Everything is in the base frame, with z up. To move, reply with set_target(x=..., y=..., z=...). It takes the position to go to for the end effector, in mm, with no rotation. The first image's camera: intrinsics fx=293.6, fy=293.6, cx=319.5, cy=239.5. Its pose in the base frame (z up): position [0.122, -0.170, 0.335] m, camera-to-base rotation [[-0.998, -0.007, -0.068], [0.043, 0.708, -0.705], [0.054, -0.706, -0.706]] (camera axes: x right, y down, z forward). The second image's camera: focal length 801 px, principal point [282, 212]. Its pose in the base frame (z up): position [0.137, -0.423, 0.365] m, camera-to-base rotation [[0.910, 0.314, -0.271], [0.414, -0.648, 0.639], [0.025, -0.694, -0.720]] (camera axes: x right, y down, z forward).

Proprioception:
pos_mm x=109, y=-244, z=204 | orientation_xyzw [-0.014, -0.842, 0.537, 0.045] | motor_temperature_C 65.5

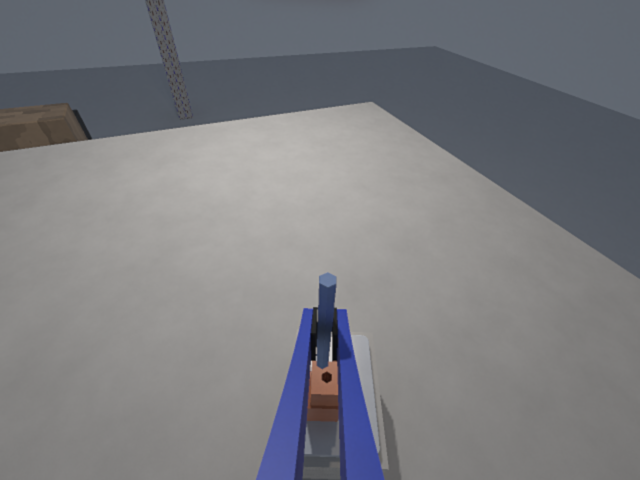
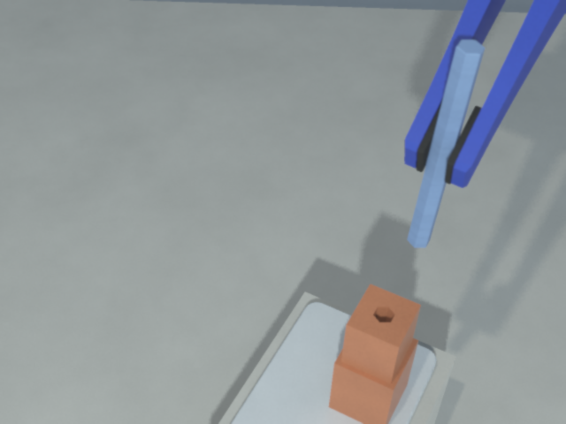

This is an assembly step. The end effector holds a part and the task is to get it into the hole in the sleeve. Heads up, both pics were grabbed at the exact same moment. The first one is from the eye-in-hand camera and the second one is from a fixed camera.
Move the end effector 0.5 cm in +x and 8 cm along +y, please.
set_target(x=114, y=-164, z=204)
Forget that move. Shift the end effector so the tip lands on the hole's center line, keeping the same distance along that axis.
set_target(x=103, y=-250, z=204)
